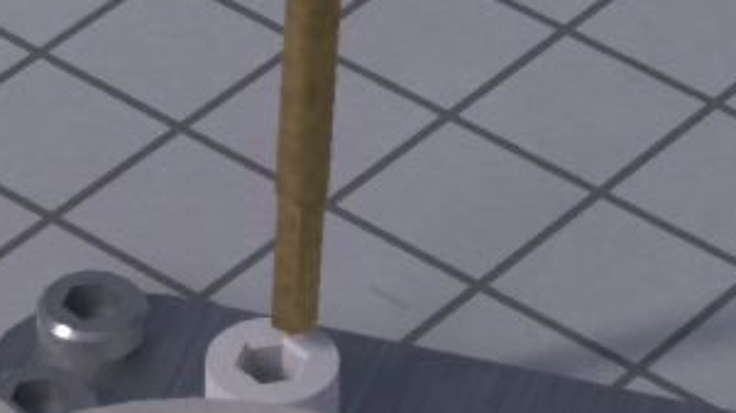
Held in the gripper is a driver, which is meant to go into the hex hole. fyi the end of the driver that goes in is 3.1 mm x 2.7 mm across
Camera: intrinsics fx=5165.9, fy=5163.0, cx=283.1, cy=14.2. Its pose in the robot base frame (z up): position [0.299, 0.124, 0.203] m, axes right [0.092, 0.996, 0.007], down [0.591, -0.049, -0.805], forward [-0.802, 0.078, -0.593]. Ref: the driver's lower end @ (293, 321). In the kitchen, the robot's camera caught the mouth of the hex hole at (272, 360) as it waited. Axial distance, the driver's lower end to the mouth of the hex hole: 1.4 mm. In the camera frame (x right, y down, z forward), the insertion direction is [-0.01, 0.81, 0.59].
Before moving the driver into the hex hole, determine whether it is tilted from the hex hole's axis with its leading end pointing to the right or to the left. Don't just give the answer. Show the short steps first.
Leading end at (293, 321)
20 mm back along its center line: (310, 51)
If it were straight, that would be at (296, 49)
The difference has a component of 13.6 px to the right
At about 17.68 px/mm, that's 13.6 / 17.68 = 0.8 mm
Its top leans asin(0.8 / 20) = 2° that way, so its leading end points to the left
Answer: Left
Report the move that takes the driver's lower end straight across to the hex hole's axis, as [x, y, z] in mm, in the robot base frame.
[1.7, -1.4, 0.0]
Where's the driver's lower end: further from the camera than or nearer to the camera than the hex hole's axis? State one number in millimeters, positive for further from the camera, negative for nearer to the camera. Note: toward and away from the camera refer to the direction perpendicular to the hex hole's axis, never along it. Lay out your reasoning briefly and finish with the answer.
Leading end at (293, 321), hex hole at (272, 360)
Gap along the axis ≈ 1.4 mm
Pushed straight in, it lands at (293, 340)
Its miss has a component of 20.3 px further from the camera
Scale that way ≈ 10.95 px/mm
Offset = 20.3 / 10.95 = 1.9 mm
Answer: 1.9
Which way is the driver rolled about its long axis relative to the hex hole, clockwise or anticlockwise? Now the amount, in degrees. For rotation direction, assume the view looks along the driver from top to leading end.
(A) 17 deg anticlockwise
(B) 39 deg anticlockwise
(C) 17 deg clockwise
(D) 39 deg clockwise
A
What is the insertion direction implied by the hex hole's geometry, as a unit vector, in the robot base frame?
[0.00, 0.00, -1.00]
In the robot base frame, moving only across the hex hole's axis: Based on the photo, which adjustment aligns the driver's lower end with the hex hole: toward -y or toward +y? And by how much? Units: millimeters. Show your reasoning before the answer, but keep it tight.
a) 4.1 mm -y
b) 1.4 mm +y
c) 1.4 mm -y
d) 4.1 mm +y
Move to the right ≈ -1.2 mm, along [0.10, 1.00, 0.00]
Move further from the camera ≈ -1.9 mm, along [-1.00, 0.10, 0.00]
y: -1.2 × 1.0 + -1.9 × 0.1 = -1.4 mm
Answer: c
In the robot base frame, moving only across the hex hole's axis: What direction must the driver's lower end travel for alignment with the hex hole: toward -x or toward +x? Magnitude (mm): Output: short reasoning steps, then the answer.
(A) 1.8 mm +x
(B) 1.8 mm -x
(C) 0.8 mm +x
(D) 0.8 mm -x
Move to the right ≈ -1.2 mm, along [0.10, 1.00, 0.00]
Move further from the camera ≈ -1.9 mm, along [-1.00, 0.10, 0.00]
x: -1.2 × 0.1 + -1.9 × -1.0 = 1.8 mm
Answer: A
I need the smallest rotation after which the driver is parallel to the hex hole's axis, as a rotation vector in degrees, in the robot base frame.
[2, -1, 0]
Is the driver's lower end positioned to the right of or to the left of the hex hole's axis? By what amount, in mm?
Right, 1.2 mm
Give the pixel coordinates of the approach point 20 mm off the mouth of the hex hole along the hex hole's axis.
(274, 88)
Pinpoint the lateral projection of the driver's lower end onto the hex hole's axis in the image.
(272, 341)
